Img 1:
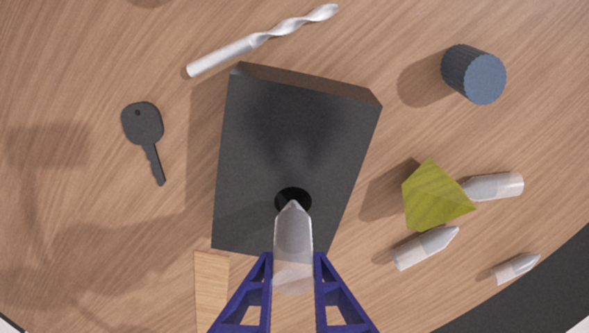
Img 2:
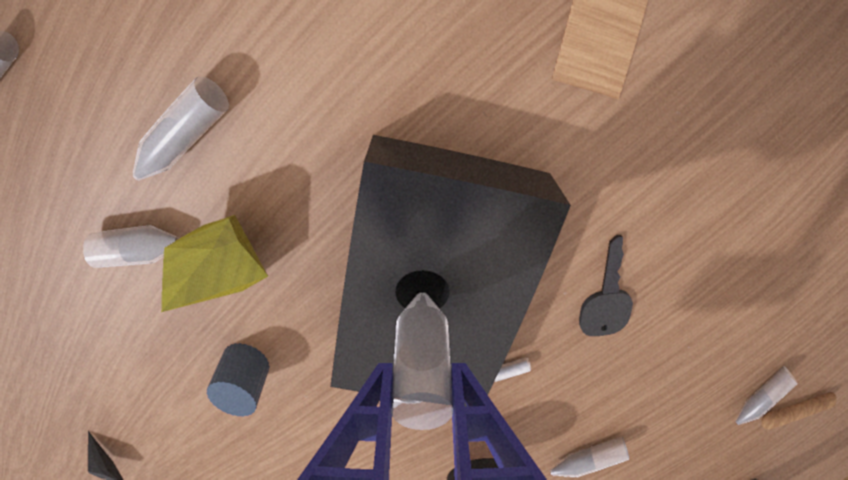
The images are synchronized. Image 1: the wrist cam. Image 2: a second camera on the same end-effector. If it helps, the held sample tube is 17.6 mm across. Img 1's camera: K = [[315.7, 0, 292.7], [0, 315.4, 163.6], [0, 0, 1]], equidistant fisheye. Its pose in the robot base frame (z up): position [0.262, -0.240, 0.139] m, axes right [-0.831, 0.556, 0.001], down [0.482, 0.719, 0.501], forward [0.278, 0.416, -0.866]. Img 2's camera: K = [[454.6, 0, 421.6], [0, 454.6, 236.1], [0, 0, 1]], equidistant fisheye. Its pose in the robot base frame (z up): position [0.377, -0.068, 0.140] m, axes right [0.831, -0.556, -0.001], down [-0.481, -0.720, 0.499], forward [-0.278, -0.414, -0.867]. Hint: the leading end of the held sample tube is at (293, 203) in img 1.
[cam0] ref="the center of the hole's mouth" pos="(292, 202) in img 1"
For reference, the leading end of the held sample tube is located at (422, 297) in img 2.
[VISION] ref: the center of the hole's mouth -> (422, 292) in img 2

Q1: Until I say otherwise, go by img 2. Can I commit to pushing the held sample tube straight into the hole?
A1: Yes. It's lined up and straight, so slide it straight in.
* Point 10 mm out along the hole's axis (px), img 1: (292, 213)
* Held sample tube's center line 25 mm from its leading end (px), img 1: (293, 234)
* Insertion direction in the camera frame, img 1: [0.00, -0.50, 0.87]
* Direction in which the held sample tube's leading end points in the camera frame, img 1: [0.00, -0.50, 0.87]
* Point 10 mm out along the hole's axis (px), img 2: (422, 309)
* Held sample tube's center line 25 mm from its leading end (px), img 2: (422, 343)
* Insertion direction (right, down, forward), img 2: [0.00, -0.50, 0.87]
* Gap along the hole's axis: 1.8 mm
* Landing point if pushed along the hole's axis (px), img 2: (422, 294)
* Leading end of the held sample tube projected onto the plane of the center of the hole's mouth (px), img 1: (293, 201)
